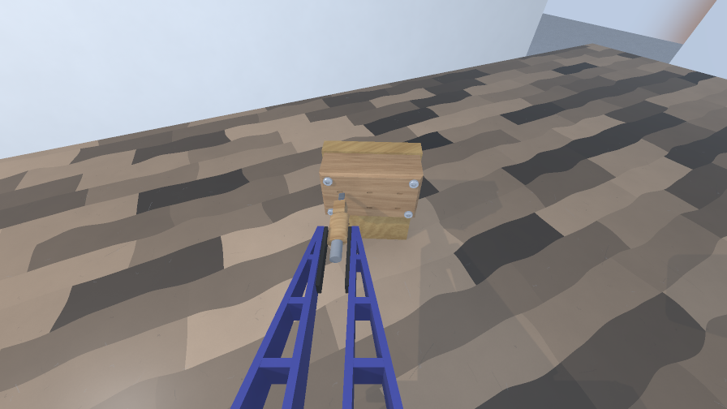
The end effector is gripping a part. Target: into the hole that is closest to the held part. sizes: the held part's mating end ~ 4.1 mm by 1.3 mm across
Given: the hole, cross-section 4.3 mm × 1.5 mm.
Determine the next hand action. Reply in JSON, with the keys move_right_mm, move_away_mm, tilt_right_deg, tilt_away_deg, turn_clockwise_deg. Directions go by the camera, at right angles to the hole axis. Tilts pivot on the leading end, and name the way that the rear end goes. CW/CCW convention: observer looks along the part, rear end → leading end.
{"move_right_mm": -1.4, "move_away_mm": 0.9, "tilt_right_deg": -2, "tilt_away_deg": 5, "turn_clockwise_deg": 11}
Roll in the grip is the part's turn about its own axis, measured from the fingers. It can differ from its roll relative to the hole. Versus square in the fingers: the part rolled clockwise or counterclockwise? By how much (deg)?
Can't tell exactly from this view: probably between 28 deg clockwise and 25 deg counterclockwise. A closer look or another angle would help.
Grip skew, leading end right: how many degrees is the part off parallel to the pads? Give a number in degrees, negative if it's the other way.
0
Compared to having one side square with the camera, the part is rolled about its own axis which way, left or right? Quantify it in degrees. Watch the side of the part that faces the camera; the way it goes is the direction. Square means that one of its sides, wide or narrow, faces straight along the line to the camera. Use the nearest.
Hard to tell from this view: probably between 34 deg left and 18 deg right. I'd look again from closer, or from another side.
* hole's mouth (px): [340, 191]
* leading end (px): [341, 193]
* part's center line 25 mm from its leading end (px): [339, 220]
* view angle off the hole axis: 43 deg
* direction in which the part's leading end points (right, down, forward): [0.00, -0.65, 0.76]
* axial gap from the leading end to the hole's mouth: 2.4 mm
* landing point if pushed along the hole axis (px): [342, 191]
